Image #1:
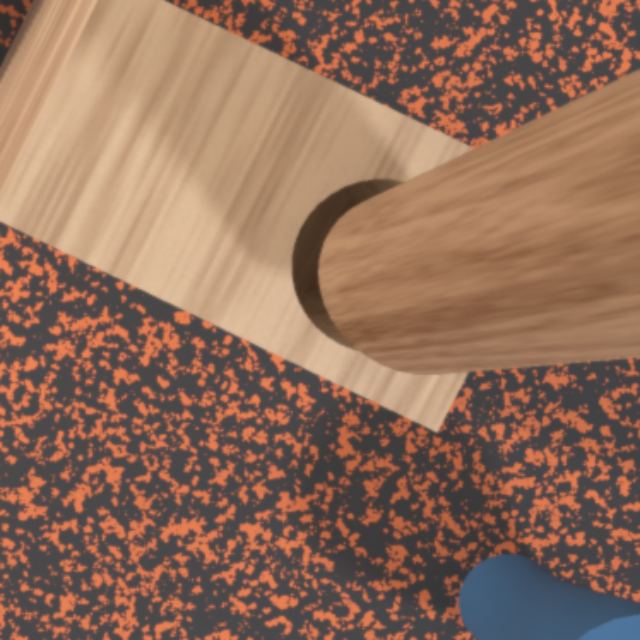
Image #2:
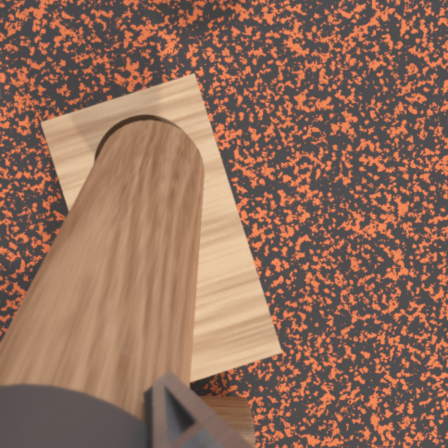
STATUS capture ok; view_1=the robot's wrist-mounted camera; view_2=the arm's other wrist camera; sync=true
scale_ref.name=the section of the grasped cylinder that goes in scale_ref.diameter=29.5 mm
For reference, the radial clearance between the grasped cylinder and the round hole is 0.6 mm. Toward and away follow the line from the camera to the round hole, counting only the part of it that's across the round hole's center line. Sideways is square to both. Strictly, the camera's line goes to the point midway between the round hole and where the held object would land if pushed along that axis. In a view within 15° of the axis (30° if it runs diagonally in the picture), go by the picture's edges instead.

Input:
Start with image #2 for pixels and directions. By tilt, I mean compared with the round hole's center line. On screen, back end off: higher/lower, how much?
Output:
Lower, 16°

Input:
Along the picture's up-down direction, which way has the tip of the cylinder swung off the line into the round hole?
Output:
Upward

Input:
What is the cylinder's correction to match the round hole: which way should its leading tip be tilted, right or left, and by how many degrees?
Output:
Left, 10 degrees
